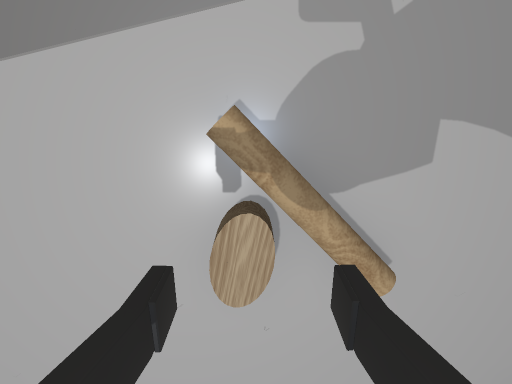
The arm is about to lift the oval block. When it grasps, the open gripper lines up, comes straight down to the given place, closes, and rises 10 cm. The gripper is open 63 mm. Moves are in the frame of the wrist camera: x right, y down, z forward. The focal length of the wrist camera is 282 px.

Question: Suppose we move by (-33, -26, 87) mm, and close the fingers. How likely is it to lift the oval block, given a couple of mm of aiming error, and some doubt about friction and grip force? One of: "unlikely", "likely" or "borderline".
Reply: unlikely
